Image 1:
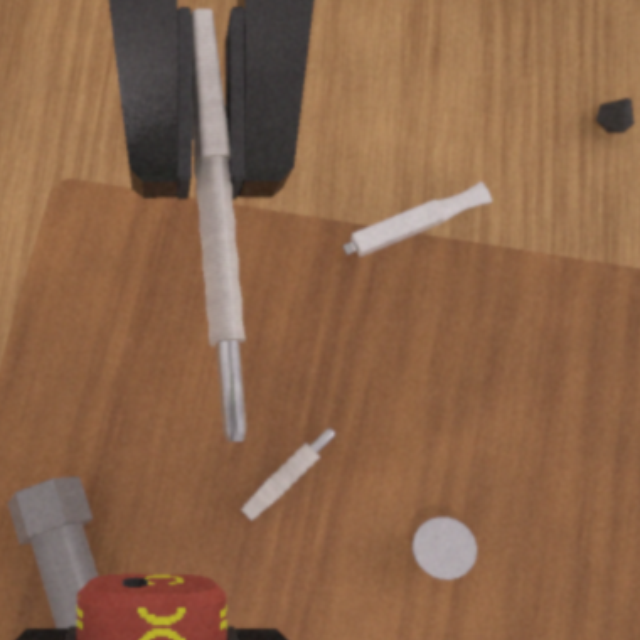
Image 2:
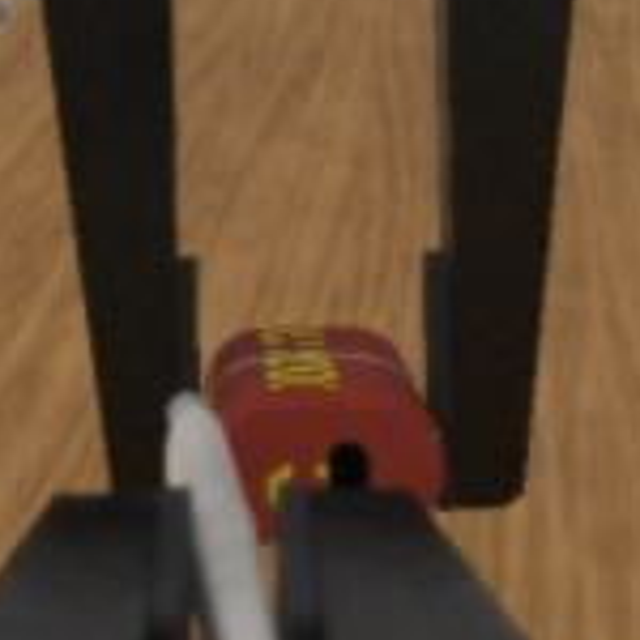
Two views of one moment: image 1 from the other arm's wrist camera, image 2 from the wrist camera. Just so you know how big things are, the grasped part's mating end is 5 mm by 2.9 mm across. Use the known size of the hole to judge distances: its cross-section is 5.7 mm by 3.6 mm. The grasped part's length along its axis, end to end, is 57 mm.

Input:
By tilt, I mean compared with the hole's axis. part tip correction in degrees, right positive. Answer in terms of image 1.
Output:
-5
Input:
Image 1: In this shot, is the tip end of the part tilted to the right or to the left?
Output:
It's tilted to the right.
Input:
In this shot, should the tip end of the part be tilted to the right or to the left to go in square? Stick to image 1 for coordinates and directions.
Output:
It should be tilted to the left.
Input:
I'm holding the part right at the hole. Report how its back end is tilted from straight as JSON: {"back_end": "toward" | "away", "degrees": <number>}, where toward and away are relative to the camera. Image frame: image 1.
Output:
{"back_end": "away", "degrees": 3}
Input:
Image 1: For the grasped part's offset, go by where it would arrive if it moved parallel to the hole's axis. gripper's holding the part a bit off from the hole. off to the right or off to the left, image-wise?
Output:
to the right
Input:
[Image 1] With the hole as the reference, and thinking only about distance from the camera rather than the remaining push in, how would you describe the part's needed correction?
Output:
Further from the camera
